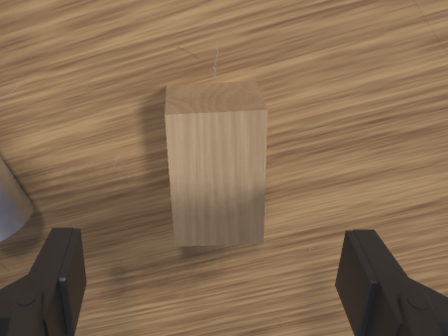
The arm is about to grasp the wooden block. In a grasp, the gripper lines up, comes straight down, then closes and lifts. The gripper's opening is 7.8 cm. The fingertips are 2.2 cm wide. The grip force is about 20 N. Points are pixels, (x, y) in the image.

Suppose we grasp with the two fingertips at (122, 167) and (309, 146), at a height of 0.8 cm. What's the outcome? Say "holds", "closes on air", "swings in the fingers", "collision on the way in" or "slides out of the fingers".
holds
